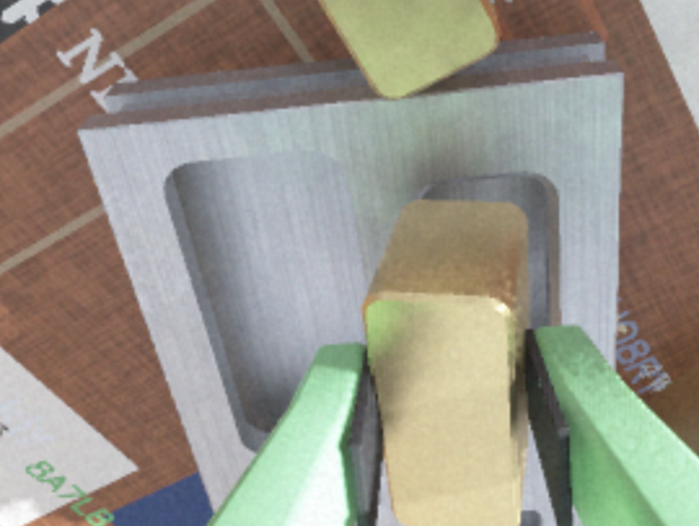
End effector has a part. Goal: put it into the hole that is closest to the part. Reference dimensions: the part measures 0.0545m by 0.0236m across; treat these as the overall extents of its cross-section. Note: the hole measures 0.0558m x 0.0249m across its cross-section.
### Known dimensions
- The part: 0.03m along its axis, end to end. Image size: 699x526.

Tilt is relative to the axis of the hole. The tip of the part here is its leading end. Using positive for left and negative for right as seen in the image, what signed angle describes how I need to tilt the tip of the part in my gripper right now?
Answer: 12°
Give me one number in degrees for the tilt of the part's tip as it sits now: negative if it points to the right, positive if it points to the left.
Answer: -12°
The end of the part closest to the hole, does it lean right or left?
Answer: It leans right.
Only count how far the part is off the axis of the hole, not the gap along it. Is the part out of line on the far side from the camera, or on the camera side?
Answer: On the camera side, 3.1 mm.
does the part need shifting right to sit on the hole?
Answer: yes
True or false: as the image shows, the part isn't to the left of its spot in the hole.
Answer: False
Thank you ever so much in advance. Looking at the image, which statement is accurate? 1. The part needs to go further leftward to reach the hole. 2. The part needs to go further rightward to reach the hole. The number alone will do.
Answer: 2
